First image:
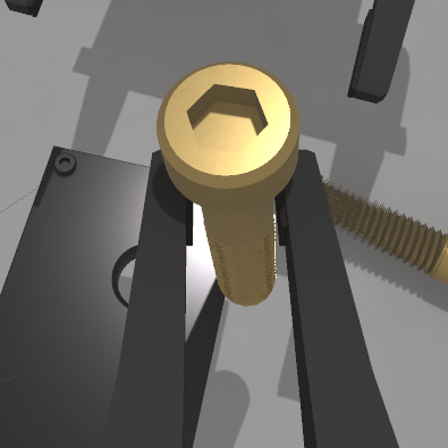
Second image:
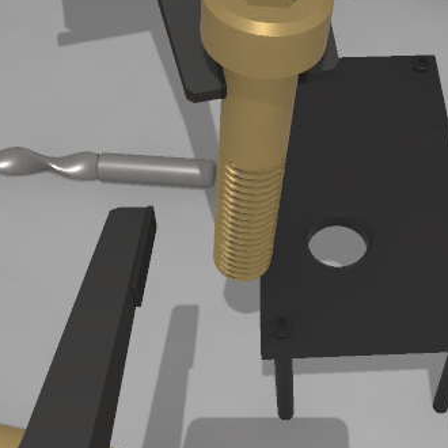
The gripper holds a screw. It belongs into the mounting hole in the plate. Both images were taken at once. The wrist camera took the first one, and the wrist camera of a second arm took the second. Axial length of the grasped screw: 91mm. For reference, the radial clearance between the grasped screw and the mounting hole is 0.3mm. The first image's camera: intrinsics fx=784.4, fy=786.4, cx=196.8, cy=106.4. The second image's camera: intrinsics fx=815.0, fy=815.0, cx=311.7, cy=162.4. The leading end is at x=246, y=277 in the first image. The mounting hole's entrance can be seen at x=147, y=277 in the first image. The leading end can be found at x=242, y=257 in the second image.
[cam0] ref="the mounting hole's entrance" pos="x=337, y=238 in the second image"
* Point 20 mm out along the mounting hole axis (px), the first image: x=144, y=253
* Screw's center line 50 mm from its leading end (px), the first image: x=237, y=207
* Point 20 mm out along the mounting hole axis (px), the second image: x=340, y=194
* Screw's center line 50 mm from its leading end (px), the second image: x=254, y=132
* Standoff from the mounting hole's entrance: 1.0 mm
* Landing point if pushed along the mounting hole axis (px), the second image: x=242, y=259
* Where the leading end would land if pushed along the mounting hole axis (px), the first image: x=246, y=279
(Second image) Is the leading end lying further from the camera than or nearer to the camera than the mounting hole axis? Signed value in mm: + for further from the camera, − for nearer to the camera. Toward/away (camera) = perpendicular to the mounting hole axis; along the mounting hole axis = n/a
-6.2
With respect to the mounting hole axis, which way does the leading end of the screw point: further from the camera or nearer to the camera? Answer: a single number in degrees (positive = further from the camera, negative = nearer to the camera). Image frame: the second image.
-1
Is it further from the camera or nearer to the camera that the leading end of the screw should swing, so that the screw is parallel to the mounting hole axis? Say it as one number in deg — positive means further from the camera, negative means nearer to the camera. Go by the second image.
1
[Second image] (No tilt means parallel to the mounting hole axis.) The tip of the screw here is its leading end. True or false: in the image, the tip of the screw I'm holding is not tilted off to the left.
False
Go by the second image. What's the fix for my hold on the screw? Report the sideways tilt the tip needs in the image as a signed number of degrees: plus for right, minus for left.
7°
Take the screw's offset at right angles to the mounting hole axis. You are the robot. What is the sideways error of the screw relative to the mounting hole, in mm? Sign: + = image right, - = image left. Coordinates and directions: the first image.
+26.8 mm
